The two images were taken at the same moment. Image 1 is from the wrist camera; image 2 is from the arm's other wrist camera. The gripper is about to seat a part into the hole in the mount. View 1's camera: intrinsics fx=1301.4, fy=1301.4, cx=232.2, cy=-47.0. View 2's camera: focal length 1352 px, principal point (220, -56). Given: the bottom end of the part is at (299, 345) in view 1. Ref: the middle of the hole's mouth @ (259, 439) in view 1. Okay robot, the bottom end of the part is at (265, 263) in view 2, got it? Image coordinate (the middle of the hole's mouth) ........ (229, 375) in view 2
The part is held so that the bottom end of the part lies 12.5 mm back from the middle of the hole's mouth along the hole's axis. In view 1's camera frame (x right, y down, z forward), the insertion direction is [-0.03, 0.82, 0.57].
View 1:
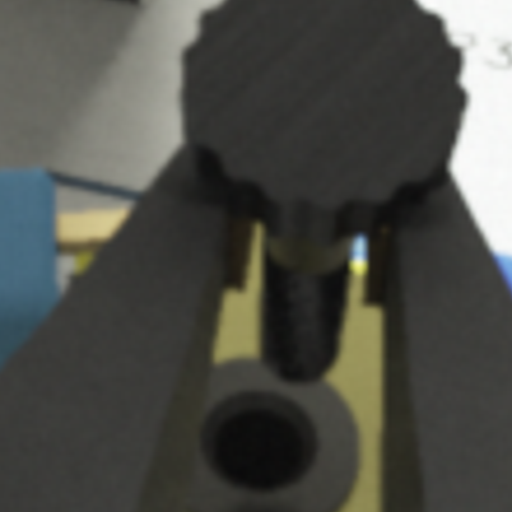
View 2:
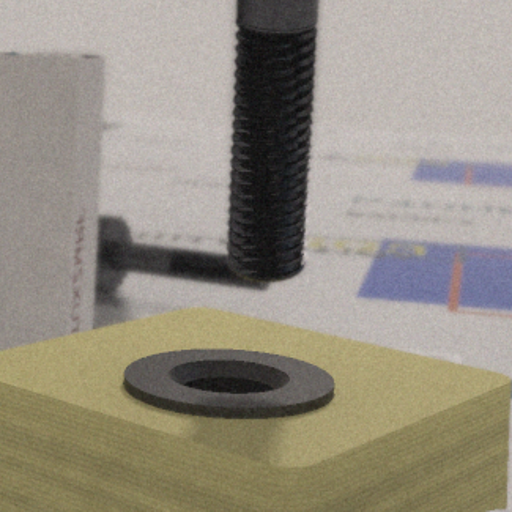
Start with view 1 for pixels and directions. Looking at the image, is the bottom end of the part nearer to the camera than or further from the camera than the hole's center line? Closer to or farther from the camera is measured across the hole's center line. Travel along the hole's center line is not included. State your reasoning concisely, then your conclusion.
View 1: lower end at (299, 345), hole at (259, 439)
View 2: lower end at (265, 263), hole at (229, 375)
Let g be the gap along the axis, d the offset away from view 1's camera, and s the offset to the right in view 1
s ≈ 3.9 mm
In view 1 it looks 10.8 mm out along the axis: 0.58 g + 0.82 d - 0.02 s = 10.8
In view 2 it looks 13.3 mm out along the axis: 0.97 g + 0.26 d = 13.3
Solving: g = 12.5 mm, d = 4.4 mm
=> Further

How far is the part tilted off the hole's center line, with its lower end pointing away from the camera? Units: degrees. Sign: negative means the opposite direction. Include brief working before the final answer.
If it were straight, the part would be seen about 39° from end-on
It's seen about 21° from end-on
Its back end leans 39 - 21 = 18° nearer to the camera, so its lower end points further from the camera
=> +18
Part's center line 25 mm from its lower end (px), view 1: (307, 256)
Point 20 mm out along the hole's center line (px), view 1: (266, 331)
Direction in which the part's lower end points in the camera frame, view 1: [0.01, 0.61, 0.80]
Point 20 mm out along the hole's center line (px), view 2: (236, 206)
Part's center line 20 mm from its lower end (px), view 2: (272, 111)
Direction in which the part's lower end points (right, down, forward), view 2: [-0.03, 0.96, 0.27]
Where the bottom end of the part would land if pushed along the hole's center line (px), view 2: (261, 367)
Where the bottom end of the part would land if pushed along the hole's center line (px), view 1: (293, 411)

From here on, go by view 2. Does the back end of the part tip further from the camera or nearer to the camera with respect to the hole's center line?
Nearer

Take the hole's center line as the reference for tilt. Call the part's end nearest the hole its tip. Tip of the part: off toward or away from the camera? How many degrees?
Away, 18°

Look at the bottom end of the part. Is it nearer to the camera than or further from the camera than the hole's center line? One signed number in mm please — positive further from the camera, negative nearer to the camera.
+4.5
